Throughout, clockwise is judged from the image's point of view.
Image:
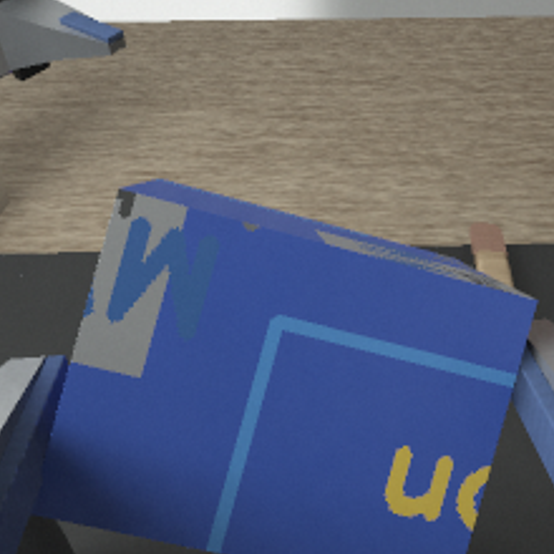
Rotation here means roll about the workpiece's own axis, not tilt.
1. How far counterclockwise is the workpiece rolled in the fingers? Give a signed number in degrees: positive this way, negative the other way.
-19
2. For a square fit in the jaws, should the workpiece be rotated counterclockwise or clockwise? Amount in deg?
counterclockwise, 19°
